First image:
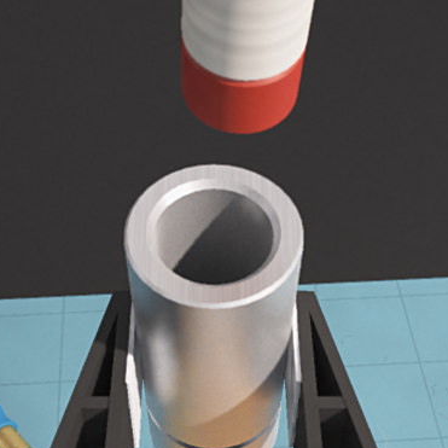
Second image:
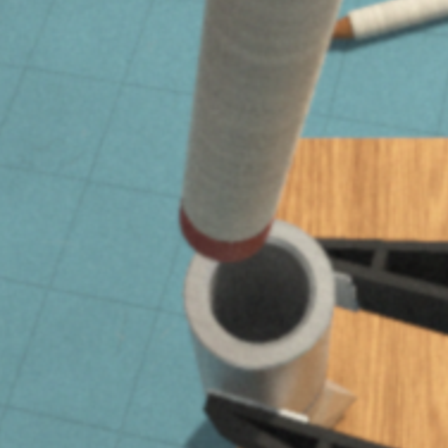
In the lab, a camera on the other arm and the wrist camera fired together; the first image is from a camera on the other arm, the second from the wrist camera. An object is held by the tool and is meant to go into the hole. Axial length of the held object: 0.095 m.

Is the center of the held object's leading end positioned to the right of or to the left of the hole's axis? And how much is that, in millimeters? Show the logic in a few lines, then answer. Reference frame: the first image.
Leading end at (238, 92), hole at (213, 230)
Gap along the axis ≈ 17.9 mm
Pushed straight in, it lands at (235, 196)
Its miss has a component of 21.5 px to the right
Scale that way ≈ 8.06 px/mm
Offset = 21.5 / 8.06 = 2.7 mm
Answer: Right, 2.7 mm
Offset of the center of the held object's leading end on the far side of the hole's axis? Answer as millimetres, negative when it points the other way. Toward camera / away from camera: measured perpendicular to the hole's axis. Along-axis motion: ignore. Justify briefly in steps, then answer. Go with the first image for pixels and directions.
The first image: leading end at (238, 92), hole at (213, 230)
The second image: leading end at (225, 218), hole at (259, 290)
Let g be the gap along the axis, d the offset away from the first image's camera, and s the offset to the right in the first image
s ≈ 2.7 mm
In the first image it looks 15.1 mm out along the axis: 0.6 g + 0.8 d - 0.02 s = 15.1
In the second image it looks -4.0 mm across the axis (right is positive): -0.92 d + 0.4 s = -4.0
Solving: g = 17.9 mm, d = 5.5 mm
Answer: +5.5
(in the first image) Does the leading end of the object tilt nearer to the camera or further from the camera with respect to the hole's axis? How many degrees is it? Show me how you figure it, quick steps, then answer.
If it were straight, the object would be seen about 46° from end-on
It's seen about 39° from end-on
Its tail end leans 46 - 39 = 7° nearer to the camera, so its leading end points further from the camera
Answer: Further, 7°
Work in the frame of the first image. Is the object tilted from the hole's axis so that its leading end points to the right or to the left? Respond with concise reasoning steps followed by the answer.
Leading end at (238, 92)
10 mm back along its center line: (244, 27)
If it were straight, that would be at (241, 20)
The difference has a component of 3.6 px to the right
At about 9.98 px/mm, that's 3.6 / 9.98 = 0.4 mm
Its tail end leans asin(0.4 / 10) = 2° that way, so its leading end points to the left
Answer: Left
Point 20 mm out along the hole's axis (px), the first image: (213, 115)
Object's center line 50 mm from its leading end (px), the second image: (261, 50)
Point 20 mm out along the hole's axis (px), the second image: (256, 245)
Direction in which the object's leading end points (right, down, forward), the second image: [-0.14, 0.53, 0.84]
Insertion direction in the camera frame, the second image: [-0.03, 0.54, 0.84]
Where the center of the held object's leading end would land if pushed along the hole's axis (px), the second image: (230, 260)
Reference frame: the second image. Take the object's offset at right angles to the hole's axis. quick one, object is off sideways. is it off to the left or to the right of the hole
to the left
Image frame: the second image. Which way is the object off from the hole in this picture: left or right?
left
